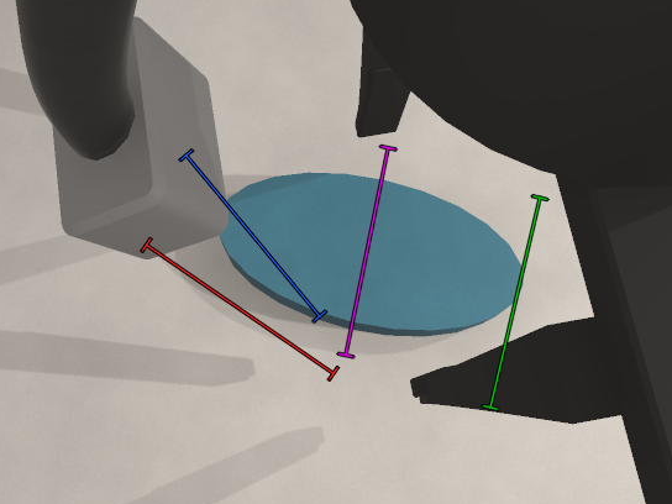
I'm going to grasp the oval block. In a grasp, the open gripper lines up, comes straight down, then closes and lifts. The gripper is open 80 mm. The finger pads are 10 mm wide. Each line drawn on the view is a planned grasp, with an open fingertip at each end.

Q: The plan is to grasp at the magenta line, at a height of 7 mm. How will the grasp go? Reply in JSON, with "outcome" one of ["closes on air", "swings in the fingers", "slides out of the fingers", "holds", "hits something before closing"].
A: {"outcome": "holds"}
